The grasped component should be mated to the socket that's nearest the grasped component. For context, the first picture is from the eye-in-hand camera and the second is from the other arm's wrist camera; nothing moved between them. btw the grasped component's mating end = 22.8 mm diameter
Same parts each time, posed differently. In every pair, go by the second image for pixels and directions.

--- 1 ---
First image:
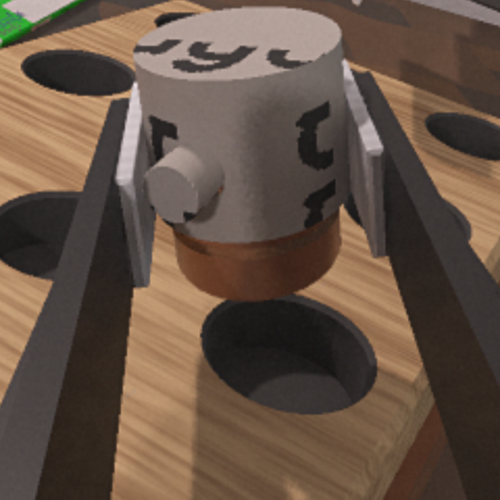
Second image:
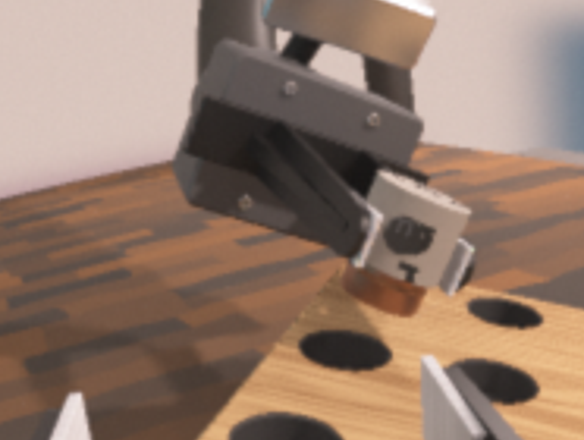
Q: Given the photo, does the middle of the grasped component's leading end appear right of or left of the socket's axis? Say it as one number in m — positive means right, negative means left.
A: +0.0070
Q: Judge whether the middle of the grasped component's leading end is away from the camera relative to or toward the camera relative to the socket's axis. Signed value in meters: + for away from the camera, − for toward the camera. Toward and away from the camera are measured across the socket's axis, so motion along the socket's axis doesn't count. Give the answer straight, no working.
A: +0.0028
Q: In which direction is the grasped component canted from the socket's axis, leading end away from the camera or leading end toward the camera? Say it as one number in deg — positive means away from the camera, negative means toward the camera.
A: -6
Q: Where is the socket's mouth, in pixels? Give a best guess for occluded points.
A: (345, 349)
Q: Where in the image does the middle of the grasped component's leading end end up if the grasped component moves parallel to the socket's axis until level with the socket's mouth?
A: (370, 348)
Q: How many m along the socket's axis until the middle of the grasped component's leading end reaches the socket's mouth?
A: 0.0150 m

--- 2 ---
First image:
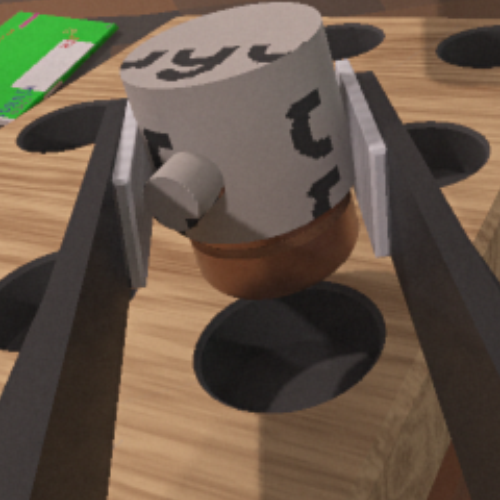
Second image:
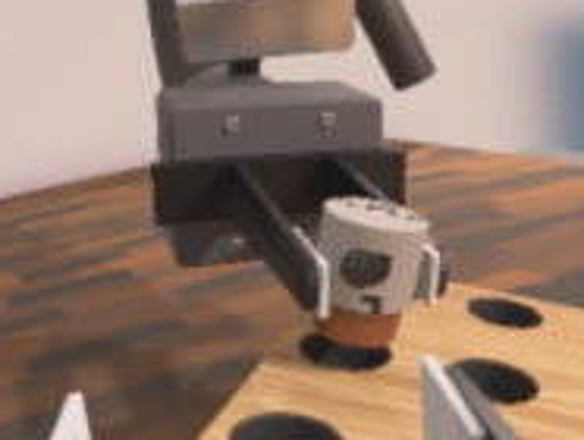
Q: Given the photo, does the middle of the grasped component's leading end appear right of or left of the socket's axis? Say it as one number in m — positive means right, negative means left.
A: +0.0016
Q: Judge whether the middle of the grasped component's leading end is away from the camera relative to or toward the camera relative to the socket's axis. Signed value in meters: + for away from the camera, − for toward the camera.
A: -0.0072
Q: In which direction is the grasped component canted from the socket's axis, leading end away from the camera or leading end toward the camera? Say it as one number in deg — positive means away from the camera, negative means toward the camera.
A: -1
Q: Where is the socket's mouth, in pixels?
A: (345, 349)
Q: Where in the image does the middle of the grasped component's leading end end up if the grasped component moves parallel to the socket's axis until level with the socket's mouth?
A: (349, 361)
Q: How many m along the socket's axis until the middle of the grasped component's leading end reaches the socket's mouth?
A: 0.0095 m

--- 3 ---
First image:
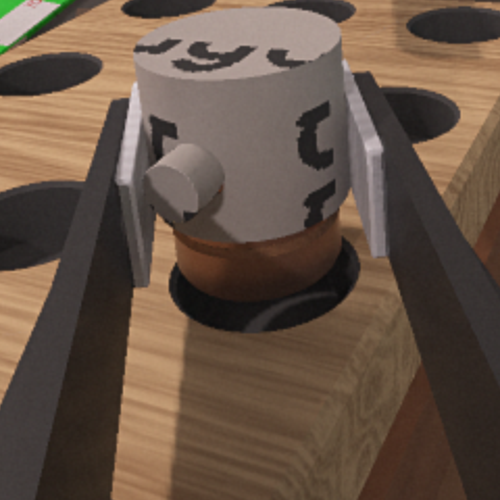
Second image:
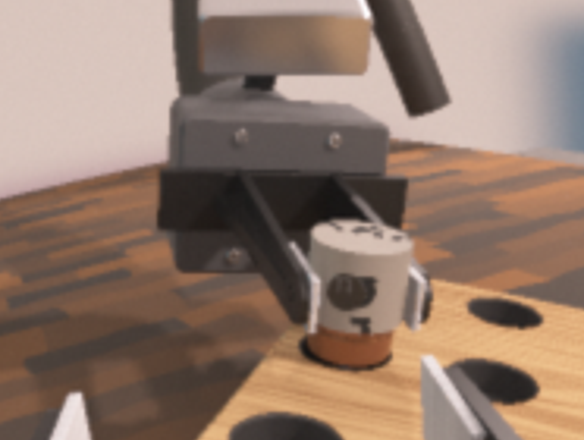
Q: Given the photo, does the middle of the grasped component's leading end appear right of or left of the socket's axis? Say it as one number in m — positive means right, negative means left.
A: +0.0010
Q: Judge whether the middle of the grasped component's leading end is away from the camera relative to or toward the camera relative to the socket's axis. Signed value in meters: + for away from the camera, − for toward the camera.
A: -0.0018
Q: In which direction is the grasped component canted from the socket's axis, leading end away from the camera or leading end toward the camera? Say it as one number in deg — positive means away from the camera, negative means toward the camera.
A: 0
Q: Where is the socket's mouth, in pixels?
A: (345, 349)
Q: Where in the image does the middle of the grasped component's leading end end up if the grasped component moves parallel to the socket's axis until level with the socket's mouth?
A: (348, 352)
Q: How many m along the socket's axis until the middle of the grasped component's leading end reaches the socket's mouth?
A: 0.0015 m

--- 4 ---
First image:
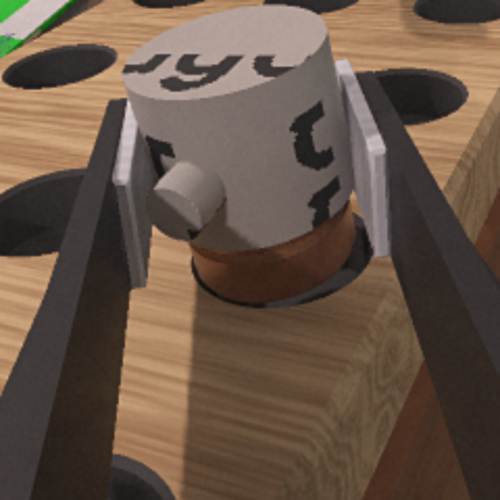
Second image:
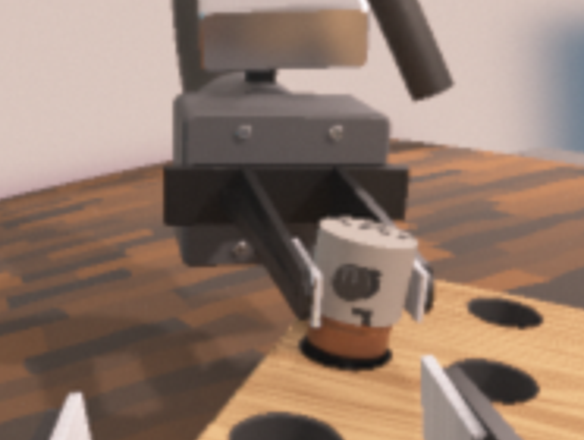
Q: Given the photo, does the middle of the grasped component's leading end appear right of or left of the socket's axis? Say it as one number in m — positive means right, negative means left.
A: +0.0001
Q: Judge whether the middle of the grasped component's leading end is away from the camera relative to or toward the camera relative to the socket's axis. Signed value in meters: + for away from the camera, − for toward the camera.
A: +0.0020
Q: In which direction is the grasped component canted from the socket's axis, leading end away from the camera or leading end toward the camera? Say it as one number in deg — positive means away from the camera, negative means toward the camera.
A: -4
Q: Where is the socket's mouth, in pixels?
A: (345, 349)
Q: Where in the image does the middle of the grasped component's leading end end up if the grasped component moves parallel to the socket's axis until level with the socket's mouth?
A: (345, 346)
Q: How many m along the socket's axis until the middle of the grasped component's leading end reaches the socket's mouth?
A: 0.0013 m

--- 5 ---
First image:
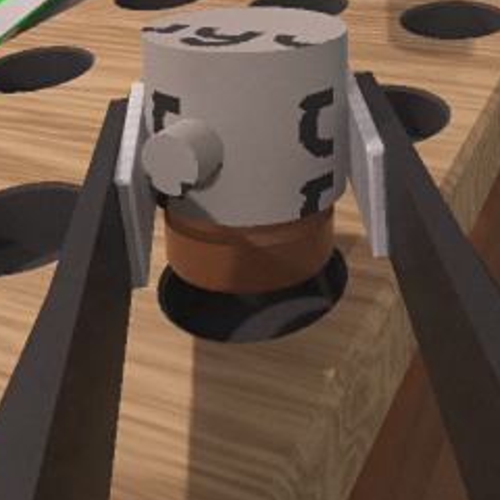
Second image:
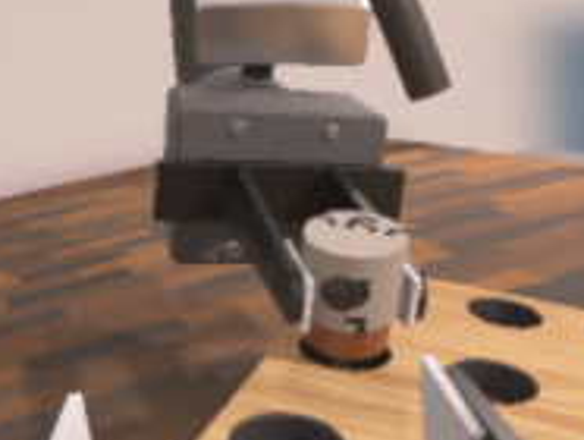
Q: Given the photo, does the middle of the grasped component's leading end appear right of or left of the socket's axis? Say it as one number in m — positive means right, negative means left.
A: +0.0001
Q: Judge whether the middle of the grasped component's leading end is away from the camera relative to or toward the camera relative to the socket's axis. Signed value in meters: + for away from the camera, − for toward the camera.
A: -0.0003
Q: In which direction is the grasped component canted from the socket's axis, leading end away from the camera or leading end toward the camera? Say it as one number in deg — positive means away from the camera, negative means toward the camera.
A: +9
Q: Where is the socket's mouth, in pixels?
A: (345, 349)
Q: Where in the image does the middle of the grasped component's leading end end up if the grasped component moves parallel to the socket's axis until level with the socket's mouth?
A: (345, 349)
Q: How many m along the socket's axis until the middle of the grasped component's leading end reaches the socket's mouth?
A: 0.0038 m
